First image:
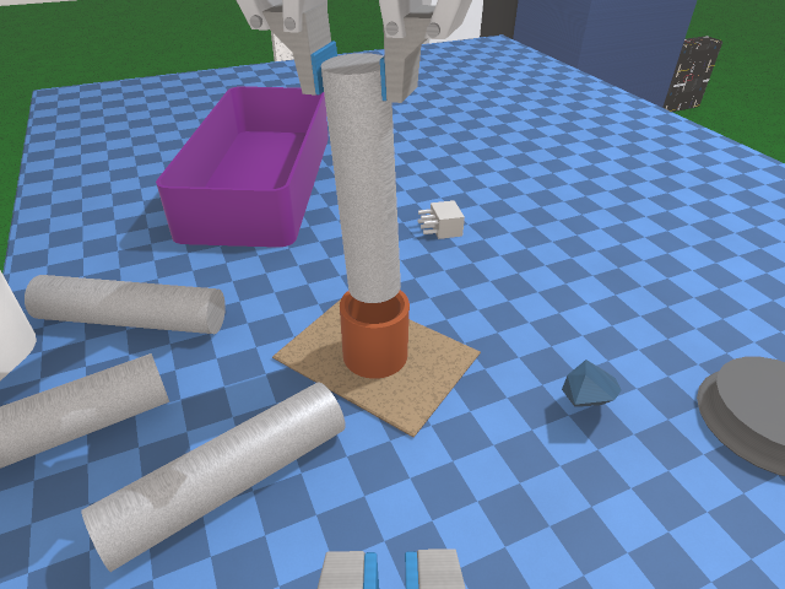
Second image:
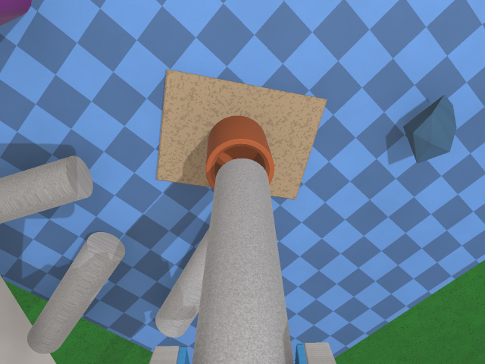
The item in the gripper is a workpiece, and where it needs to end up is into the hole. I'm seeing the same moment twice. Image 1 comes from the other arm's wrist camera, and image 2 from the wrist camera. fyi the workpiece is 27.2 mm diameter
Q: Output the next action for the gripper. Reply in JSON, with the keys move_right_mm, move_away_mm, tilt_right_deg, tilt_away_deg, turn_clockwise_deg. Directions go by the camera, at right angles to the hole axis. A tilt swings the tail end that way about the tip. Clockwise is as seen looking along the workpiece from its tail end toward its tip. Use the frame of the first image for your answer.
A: {"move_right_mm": -0.2, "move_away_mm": 0.2, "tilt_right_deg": 3, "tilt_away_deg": 0, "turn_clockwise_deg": 0}
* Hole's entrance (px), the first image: (374, 303)
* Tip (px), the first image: (374, 286)
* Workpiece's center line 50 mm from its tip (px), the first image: (367, 201)
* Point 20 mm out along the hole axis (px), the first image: (374, 273)
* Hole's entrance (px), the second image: (240, 171)
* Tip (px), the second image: (242, 182)
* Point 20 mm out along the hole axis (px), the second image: (242, 189)
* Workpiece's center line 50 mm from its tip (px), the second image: (242, 246)
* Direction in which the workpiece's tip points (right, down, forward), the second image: [0.00, -0.50, 0.87]
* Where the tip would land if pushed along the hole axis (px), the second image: (240, 171)
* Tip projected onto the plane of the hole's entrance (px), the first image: (374, 303)
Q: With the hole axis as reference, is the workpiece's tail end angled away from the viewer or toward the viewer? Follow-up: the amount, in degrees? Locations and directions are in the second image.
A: Away, 1°
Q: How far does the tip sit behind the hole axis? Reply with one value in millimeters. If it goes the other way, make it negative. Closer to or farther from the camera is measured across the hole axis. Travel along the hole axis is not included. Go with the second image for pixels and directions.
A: 0
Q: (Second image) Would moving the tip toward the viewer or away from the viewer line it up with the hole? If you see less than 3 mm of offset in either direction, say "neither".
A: neither
